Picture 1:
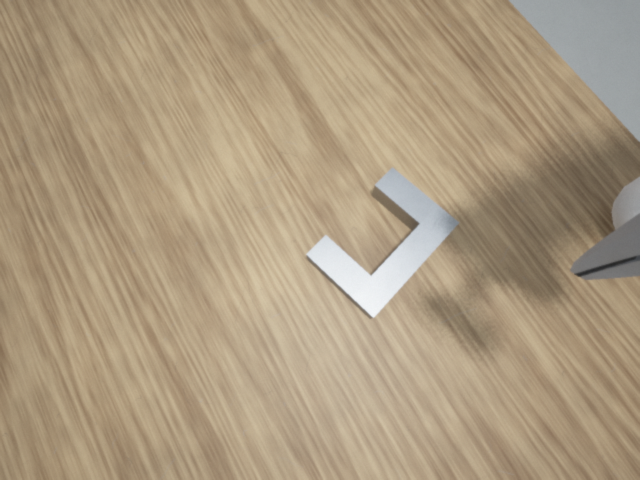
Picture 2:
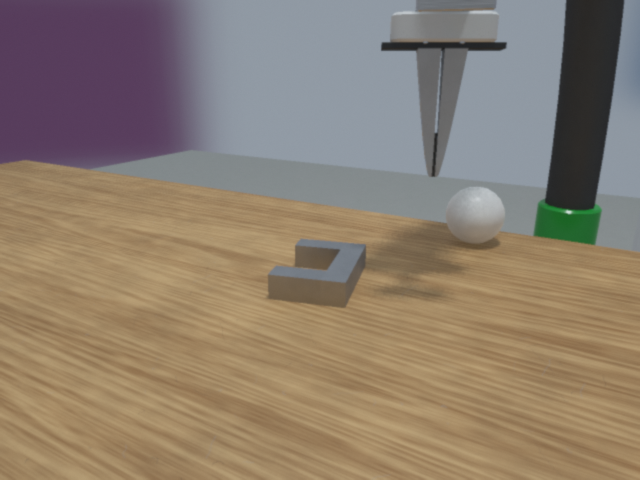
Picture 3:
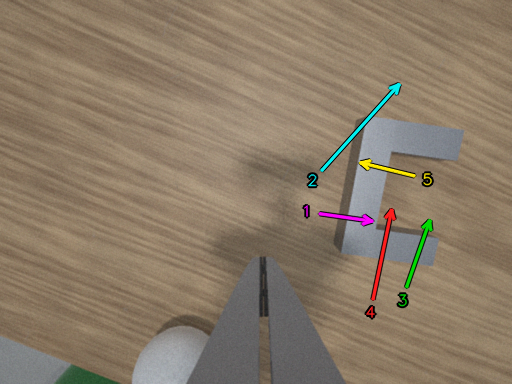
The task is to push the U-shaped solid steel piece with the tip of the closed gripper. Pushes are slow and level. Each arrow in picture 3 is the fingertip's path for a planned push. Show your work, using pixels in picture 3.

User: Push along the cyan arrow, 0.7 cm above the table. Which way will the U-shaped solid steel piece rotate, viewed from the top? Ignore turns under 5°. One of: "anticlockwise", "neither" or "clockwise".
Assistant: Center of mass: [384, 190]
Path: [322, 170] to [398, 84]
Looking along the push, its line passes 5.1 cm left of the center of mass.
Pushing on the left turns it clockwise.
Answer: clockwise
